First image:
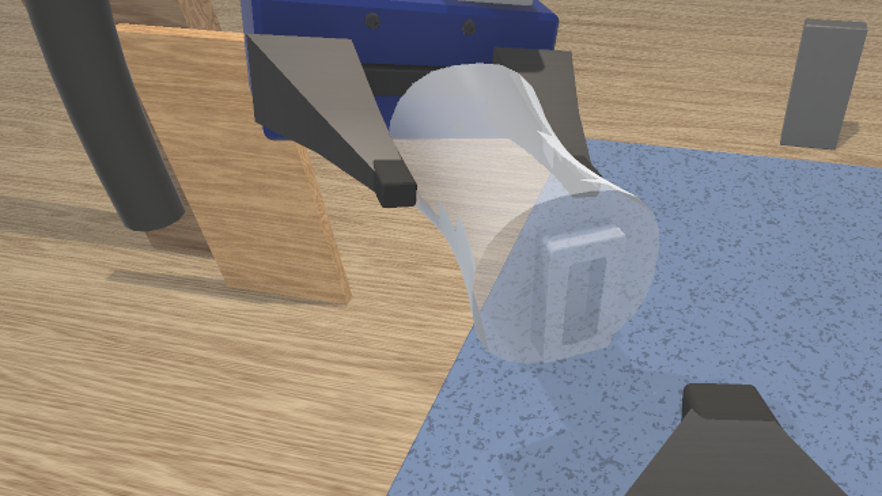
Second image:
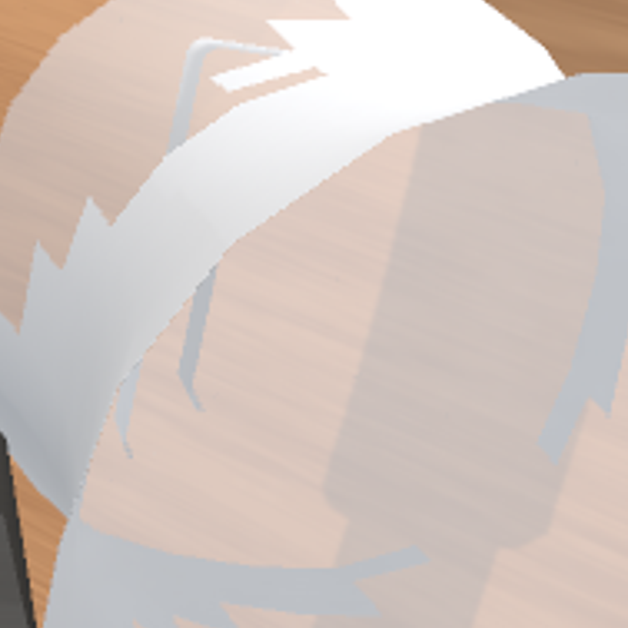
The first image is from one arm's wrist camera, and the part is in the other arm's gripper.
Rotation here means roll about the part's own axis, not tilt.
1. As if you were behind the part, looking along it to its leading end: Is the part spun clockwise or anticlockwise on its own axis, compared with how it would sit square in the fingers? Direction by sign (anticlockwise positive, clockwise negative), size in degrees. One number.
-7
